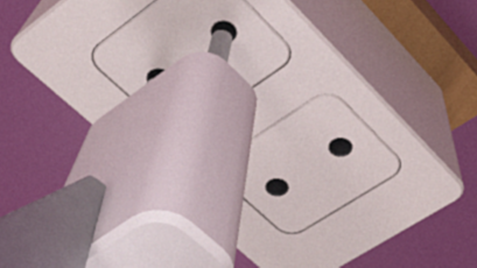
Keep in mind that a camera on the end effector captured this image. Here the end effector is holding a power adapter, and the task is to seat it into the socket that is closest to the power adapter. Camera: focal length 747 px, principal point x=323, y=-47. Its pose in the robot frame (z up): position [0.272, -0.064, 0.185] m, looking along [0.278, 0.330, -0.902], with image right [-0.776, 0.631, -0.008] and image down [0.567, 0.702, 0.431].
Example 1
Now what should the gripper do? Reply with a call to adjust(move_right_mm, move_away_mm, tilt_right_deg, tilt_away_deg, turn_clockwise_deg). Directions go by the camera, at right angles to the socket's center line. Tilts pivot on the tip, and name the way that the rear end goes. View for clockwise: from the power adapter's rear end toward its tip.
adjust(0.1, 0.0, 0, 0, 0)

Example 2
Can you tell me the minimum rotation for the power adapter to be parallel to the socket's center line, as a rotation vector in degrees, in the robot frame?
[0, 0, 0]

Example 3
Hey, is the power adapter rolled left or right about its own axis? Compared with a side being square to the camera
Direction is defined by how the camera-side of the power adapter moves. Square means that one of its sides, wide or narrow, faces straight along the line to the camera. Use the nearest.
Right

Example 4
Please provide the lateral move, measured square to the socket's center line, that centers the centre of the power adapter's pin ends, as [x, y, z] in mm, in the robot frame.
[-0.1, 0.1, 0.0]
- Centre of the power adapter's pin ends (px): x=188, y=62
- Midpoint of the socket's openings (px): x=191, y=55
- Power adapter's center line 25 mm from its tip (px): x=165, y=139
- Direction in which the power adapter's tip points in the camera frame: [0.01, -0.43, 0.90]
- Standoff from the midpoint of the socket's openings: 2.3 mm
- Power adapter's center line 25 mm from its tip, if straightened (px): x=165, y=140
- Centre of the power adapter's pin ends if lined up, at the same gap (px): x=189, y=62
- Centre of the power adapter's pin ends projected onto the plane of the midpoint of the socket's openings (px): x=190, y=55
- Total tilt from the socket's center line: 0°
